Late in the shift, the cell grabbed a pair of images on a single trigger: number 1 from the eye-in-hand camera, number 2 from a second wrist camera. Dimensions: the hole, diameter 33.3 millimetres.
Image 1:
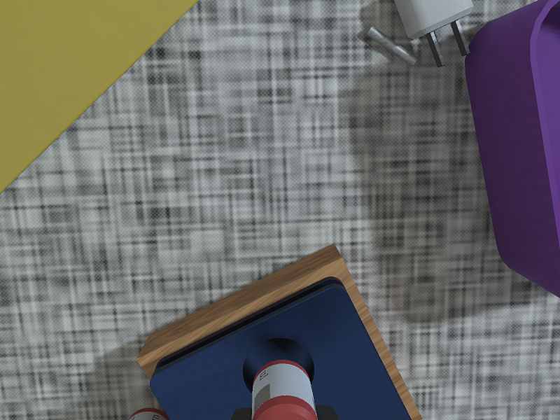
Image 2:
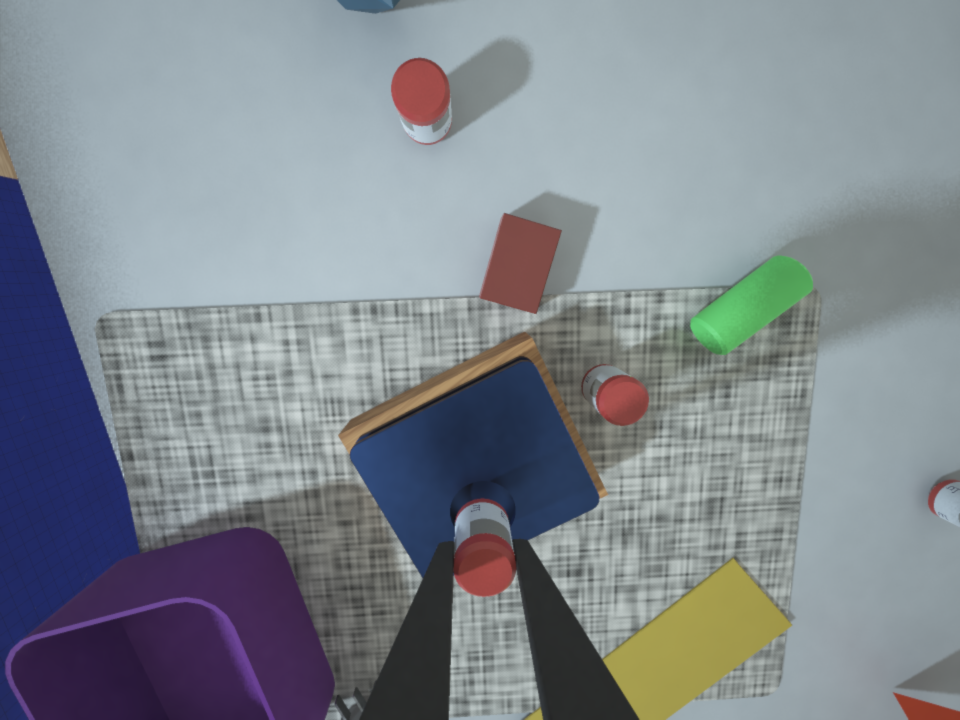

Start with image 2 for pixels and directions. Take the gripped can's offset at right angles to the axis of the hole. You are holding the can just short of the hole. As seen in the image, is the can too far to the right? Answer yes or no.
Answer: No
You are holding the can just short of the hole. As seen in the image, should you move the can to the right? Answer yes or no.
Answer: Yes
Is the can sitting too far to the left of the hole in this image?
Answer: Yes
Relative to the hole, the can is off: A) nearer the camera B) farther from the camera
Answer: A
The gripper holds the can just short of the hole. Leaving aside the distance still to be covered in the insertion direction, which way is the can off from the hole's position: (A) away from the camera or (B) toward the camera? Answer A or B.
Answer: B
